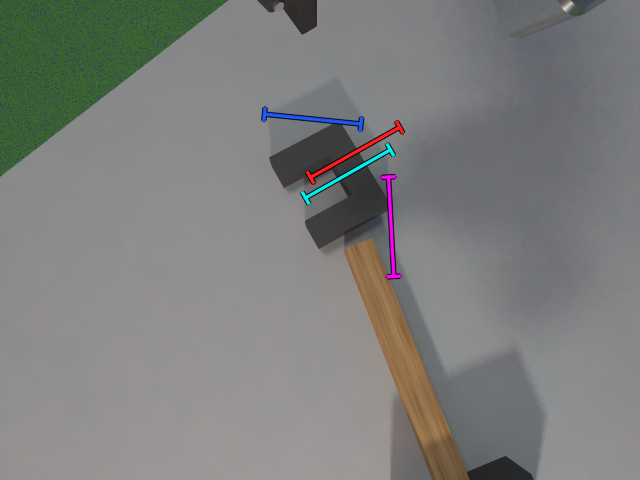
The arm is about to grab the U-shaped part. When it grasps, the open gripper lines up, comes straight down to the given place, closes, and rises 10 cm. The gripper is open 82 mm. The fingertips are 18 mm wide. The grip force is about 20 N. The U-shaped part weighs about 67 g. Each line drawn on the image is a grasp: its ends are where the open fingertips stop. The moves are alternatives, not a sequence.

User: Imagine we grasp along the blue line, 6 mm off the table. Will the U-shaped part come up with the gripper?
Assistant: No

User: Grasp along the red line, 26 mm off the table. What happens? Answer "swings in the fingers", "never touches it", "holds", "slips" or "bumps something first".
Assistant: never touches it

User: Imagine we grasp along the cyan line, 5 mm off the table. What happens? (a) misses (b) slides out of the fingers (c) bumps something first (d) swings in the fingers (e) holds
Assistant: e
